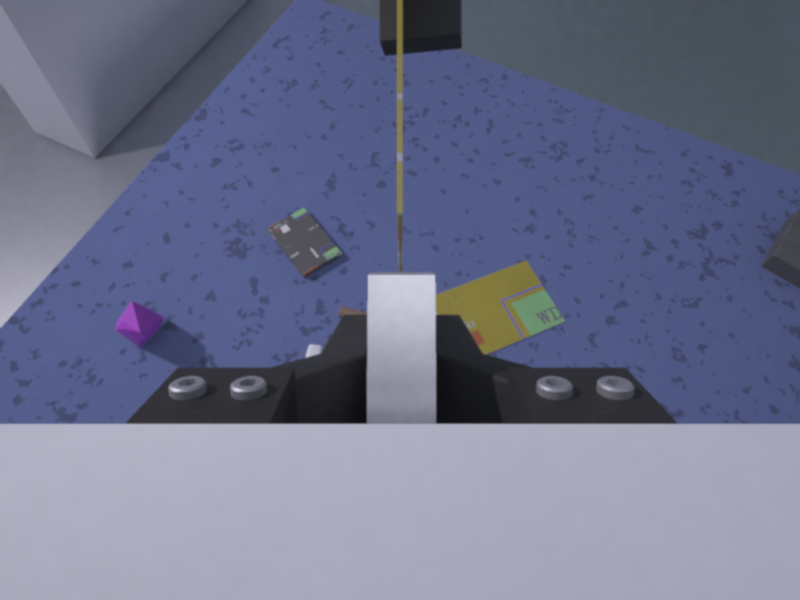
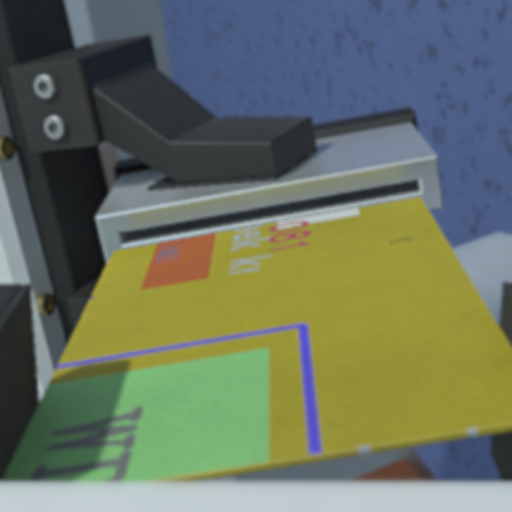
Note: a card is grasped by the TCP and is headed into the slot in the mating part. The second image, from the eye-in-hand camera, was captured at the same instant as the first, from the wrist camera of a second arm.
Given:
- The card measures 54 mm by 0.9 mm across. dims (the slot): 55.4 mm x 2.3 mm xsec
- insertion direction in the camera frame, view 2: [0.01, -0.31, 0.95]
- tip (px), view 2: (265, 226)
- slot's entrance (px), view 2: (269, 212)
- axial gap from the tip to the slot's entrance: 9.8 mm
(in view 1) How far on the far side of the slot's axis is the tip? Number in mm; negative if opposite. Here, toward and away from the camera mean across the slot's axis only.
-0.6
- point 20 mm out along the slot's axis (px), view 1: (401, 201)
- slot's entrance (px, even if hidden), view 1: (401, 297)
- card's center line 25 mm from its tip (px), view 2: (266, 269)
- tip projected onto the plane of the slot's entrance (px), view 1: (400, 297)
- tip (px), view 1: (400, 249)
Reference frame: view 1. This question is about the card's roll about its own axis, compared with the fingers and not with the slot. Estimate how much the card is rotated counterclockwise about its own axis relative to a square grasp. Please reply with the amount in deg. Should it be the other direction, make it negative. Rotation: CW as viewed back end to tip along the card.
10
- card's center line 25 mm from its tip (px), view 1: (400, 132)
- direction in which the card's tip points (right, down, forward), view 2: [0.01, -0.31, 0.95]
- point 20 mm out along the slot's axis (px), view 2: (269, 243)
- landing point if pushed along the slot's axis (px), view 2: (265, 211)
